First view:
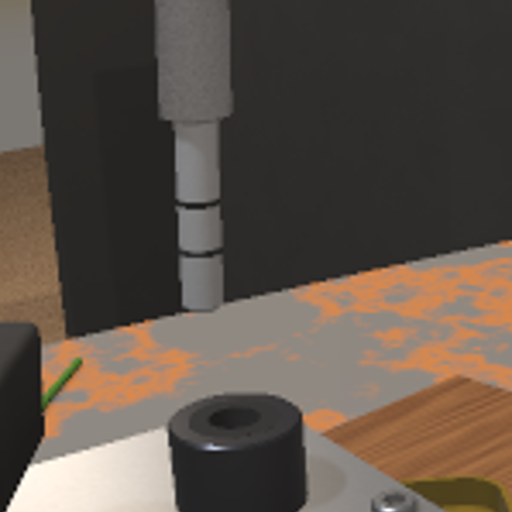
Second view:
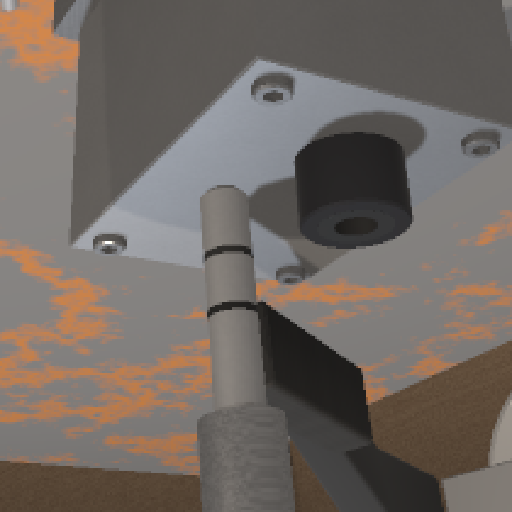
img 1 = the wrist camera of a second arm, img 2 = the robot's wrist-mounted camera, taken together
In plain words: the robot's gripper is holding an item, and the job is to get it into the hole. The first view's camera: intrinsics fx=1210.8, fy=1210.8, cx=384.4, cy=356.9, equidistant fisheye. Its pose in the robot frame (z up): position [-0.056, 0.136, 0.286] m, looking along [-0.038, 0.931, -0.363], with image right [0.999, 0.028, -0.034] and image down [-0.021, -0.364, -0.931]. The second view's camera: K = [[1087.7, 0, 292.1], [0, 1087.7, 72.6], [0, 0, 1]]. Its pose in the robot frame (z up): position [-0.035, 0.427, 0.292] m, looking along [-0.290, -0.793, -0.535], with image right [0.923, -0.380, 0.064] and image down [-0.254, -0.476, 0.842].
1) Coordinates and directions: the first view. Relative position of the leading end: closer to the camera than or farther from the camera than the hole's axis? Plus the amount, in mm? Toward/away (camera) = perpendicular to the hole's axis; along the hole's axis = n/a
Farther, 31.2 mm
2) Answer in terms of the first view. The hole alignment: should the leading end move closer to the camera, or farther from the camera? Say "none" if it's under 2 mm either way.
Closer
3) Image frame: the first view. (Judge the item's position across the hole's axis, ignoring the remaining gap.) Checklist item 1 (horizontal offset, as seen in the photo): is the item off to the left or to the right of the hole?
Left
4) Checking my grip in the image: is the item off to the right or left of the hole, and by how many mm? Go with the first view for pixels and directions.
Left, 3.0 mm
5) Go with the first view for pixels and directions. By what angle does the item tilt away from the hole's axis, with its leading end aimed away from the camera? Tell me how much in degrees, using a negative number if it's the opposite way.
1.3
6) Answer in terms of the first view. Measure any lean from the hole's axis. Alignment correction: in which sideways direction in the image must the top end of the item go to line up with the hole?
Left
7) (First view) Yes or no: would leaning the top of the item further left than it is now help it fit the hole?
yes
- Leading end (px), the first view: [203, 308]
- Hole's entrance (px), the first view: [234, 418]
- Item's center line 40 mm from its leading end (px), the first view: [193, 46]
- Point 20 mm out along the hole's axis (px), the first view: [222, 271]
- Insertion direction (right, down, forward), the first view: [0.03, 0.93, 0.36]
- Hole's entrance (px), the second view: [356, 226]
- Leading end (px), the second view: [223, 192]
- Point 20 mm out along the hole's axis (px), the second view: [369, 352]
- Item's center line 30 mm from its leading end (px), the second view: [241, 418]
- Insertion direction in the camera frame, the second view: [-0.06, -0.84, 0.54]
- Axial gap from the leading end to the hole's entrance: 4.9 mm
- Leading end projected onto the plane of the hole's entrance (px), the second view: [221, 159]
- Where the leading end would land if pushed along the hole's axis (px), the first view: [206, 338]
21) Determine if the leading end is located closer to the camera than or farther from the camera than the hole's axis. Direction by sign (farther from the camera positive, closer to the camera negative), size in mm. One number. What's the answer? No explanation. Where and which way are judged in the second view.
-25.1
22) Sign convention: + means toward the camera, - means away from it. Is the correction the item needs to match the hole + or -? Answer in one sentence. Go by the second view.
The correction is -.
